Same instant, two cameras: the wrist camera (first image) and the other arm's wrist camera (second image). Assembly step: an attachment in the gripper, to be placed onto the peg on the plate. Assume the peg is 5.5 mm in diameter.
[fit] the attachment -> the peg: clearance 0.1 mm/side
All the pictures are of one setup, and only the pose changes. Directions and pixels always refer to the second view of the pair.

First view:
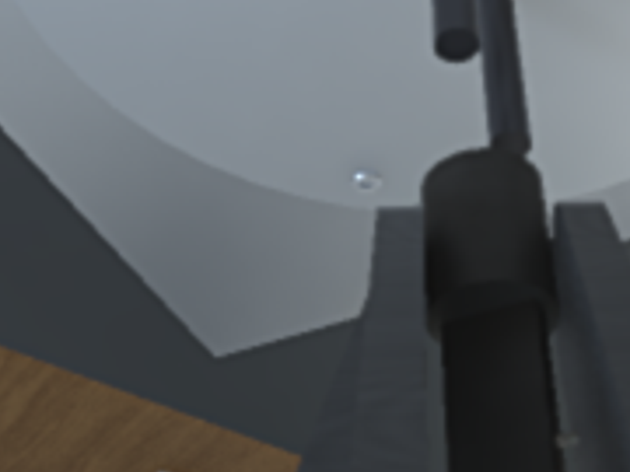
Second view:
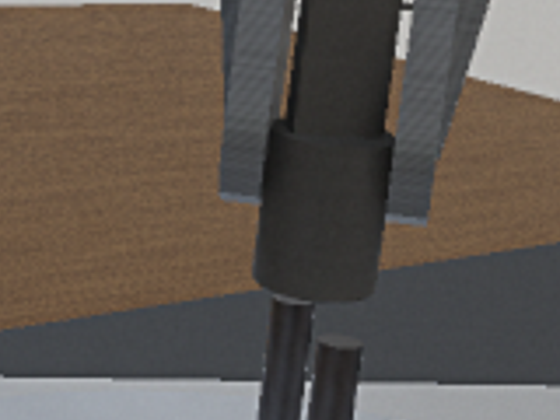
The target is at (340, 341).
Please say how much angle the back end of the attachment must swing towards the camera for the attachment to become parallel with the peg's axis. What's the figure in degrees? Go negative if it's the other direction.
-3

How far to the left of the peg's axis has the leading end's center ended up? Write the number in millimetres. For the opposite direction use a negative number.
+4.0
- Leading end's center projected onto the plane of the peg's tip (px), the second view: (306, 337)
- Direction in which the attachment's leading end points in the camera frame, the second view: [-0.14, 0.96, 0.23]

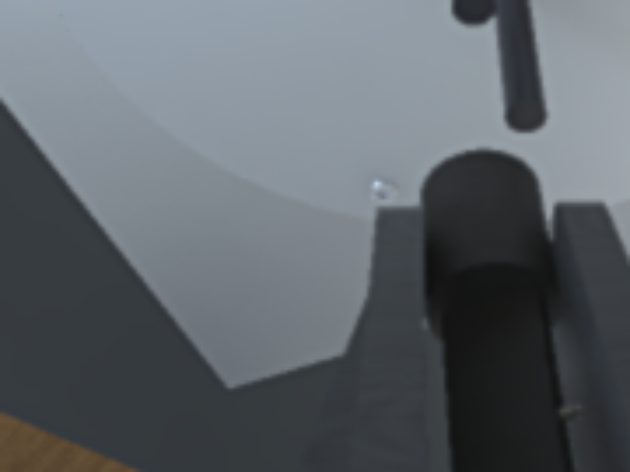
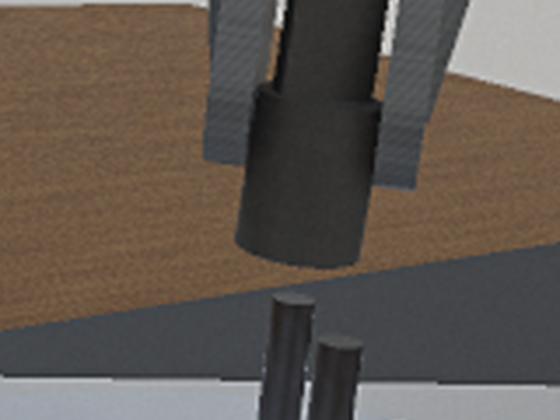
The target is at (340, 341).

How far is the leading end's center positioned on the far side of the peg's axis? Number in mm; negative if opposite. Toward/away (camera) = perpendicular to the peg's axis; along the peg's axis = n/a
-3.0

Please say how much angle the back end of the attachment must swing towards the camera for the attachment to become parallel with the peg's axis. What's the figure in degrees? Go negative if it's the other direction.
-1

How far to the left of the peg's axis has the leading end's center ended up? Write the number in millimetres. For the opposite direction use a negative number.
+6.4
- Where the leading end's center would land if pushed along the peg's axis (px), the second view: (285, 341)
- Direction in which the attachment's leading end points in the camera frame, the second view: [-0.17, 0.97, 0.18]
